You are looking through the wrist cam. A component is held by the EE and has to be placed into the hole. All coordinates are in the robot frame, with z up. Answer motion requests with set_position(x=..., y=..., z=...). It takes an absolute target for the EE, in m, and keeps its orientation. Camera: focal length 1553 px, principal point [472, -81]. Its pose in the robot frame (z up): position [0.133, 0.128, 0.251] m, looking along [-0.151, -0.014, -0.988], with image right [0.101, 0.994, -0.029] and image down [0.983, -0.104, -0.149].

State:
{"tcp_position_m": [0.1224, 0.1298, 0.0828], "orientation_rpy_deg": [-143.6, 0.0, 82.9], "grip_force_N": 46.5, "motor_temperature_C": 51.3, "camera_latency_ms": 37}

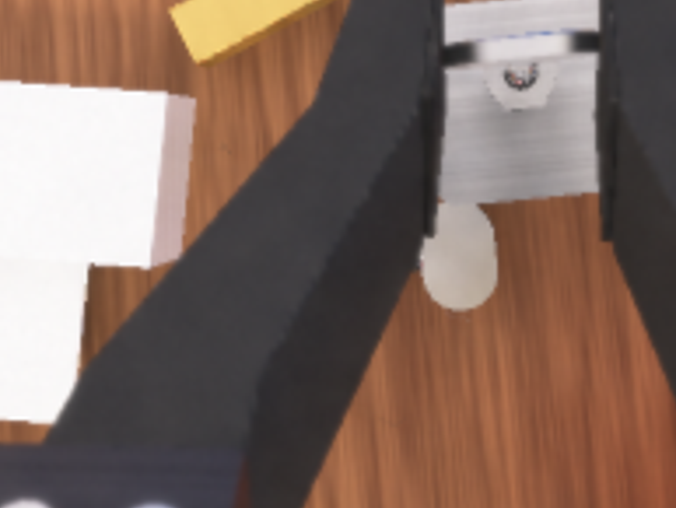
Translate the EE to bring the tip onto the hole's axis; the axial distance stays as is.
set_position(x=0.1224, y=0.1298, z=0.0828)
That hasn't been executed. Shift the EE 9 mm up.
set_position(x=0.1224, y=0.1298, z=0.0918)
